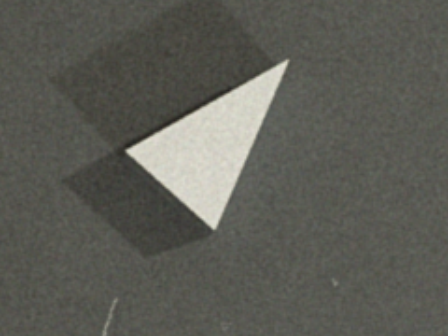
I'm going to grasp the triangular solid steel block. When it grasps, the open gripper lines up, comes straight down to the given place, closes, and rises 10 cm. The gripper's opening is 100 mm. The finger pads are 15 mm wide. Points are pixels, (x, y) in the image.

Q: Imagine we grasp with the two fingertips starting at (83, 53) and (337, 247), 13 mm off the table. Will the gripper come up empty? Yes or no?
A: No
